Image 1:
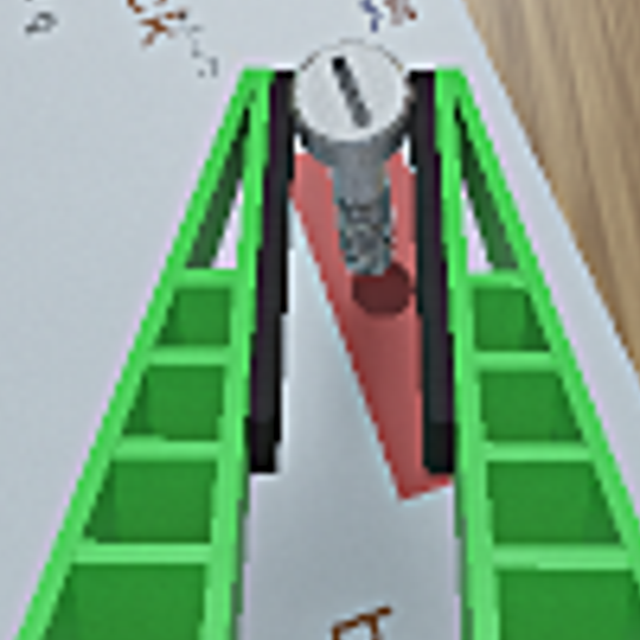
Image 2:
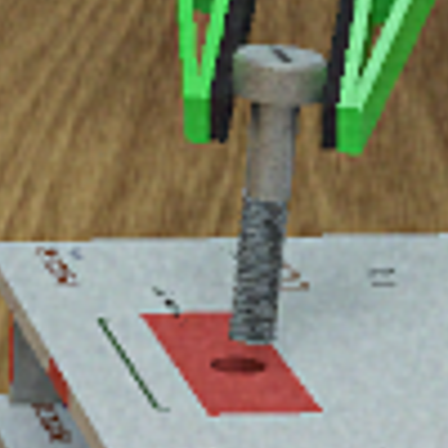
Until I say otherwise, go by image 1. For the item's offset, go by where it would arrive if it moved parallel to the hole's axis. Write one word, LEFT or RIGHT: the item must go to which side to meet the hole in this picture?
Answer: RIGHT
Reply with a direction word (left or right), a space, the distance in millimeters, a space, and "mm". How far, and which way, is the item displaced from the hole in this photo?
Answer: left 1.7 mm
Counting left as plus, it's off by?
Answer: 1.7 mm
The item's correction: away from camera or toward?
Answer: Toward the camera.
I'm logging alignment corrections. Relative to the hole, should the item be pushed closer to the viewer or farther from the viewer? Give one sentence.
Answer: It should be pushed closer to the viewer.
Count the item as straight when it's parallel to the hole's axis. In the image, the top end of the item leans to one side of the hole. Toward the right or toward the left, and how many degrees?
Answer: Toward the left, 3.1°
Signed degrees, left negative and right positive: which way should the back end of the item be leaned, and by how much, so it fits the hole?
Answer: +3.1°
